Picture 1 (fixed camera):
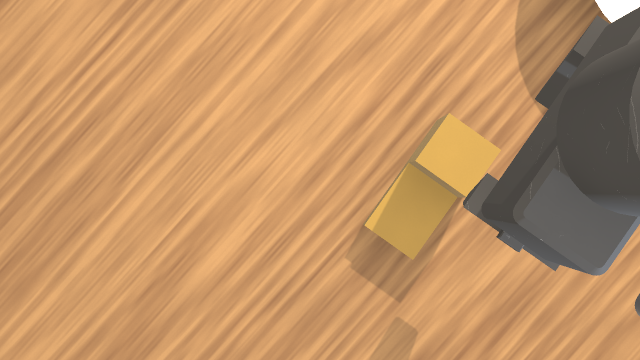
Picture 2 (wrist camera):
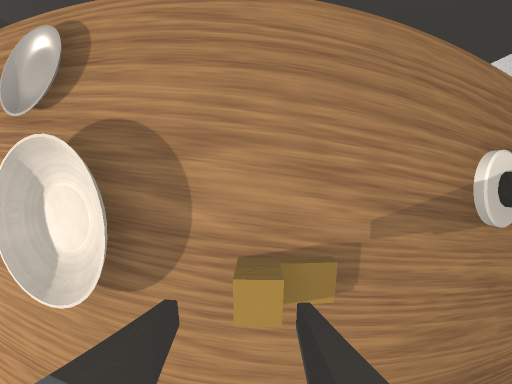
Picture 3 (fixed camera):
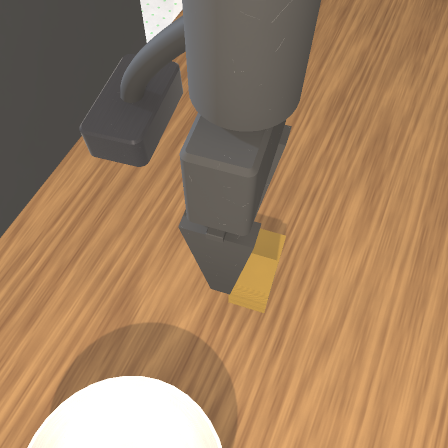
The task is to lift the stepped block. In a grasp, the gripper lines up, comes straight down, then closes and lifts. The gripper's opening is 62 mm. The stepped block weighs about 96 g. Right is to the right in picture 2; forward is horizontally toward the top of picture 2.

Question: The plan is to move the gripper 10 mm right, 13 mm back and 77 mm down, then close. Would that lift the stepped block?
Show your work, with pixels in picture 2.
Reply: Open fingertips: [218, 282] and [295, 282]
Their height above the table: 26 mm
Way in: clear.
The fingers overlap it by 28 mm from their tips.
Width at the pads: 34 mm
Once gripped, the pads press on it head-on.
Weight: about 96 g
Center of mass: [274, 286], 15 mm horizontally from the middle of where it's gripped
The pads can hold that.
Answer: Yes
